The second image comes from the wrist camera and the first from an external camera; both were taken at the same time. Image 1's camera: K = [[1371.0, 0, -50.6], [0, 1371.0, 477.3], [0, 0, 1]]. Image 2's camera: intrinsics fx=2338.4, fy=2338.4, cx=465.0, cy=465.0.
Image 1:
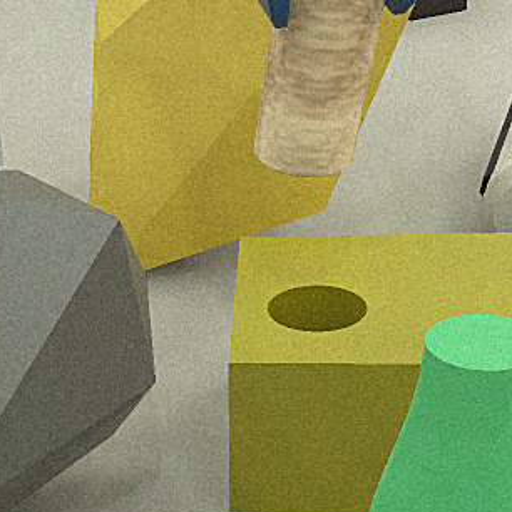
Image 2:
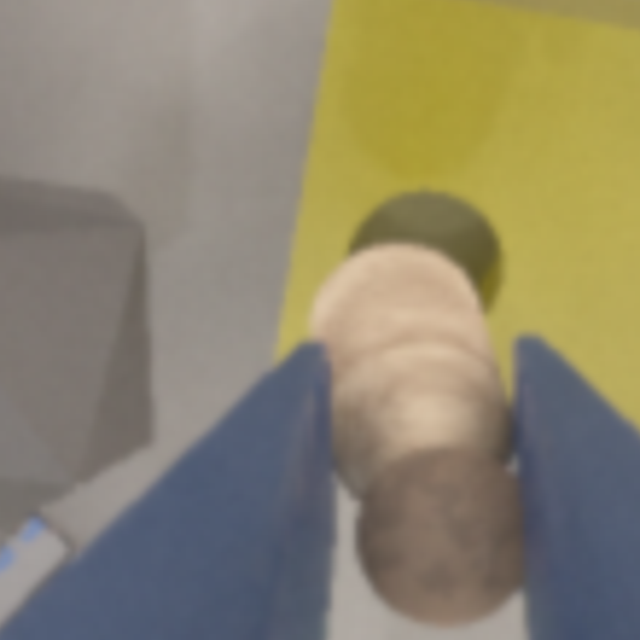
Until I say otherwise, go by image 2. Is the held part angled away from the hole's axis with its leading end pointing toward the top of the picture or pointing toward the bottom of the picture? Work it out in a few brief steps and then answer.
Leading end at [395, 321]
30 mm back along its center line: [430, 467]
If it were straight, that would be at [389, 427]
The difference has a component of 42.3 px toward the bottom of the picture
At about 12.07 px/mm, that's 42.3 / 12.07 = 3.5 mm
Its tail end leans asin(3.5 / 30) = 7° that way, so its leading end points toward the top of the picture
=> Up
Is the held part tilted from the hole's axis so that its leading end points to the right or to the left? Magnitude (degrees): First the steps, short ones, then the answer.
Leading end at [395, 321]
30 mm back along its center line: [430, 467]
If it were straight, that would be at [389, 427]
The difference has a component of 40.1 px to the right
At about 12.77 px/mm, that's 40.1 / 12.77 = 3.1 mm
Its tail end leans asin(3.1 / 30) = 6° that way, so its leading end points to the left
=> Left, 6°
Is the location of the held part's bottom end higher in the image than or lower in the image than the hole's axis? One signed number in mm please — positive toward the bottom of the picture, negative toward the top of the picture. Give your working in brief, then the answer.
Leading end at [395, 321], hole at [425, 267]
Gap along the axis ≈ 26.3 mm
Pushed straight in, it lands at [399, 250]
Its miss has a component of 17.4 px toward the top of the picture
Scale that way ≈ 9.65 px/mm
Offset = 17.4 / 9.65 = 1.8 mm
=> -1.8
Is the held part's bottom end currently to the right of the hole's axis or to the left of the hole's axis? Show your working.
Leading end at [395, 321], hole at [425, 267]
Gap along the axis ≈ 26.3 mm
Pushed straight in, it lands at [399, 250]
Its miss has a component of 26.0 px to the left
Scale that way ≈ 9.92 px/mm
Offset = 26.0 / 9.92 = 2.6 mm
=> Left
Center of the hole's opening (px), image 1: [316, 308]
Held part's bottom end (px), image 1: [303, 154]
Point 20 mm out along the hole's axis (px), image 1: [321, 195]
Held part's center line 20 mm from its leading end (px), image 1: [324, 30]
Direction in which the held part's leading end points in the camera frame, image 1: [0.02, 0.75, 0.66]
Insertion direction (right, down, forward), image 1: [0.12, 0.82, 0.57]
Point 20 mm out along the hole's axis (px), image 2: [424, 322]
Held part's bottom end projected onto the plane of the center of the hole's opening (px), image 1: [298, 304]
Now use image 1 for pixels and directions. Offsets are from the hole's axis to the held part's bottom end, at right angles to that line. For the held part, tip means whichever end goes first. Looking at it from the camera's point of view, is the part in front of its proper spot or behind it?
behind
